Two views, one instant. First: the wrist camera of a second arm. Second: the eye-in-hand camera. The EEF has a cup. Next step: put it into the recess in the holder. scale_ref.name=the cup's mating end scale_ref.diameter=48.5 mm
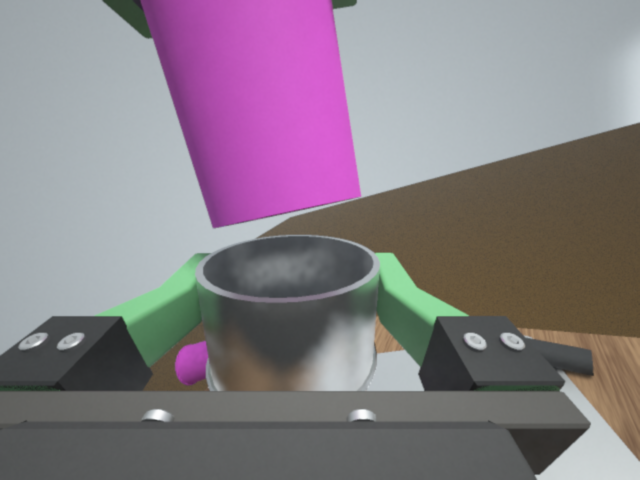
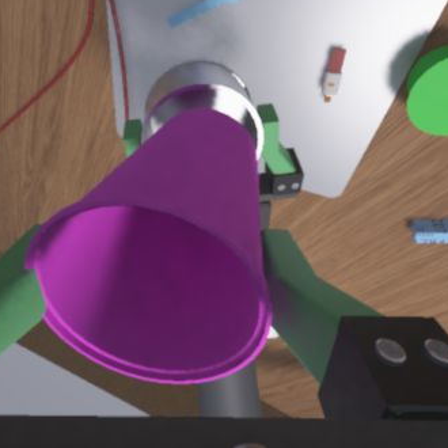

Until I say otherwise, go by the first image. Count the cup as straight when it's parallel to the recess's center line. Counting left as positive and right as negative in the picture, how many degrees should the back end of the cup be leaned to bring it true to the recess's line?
-11°

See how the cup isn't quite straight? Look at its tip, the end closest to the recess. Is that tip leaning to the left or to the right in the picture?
Right

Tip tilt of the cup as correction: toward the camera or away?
As correction, the tip should be tilted 10° away from the camera.

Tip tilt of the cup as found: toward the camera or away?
As found, the tip is tilted 10° toward the camera.
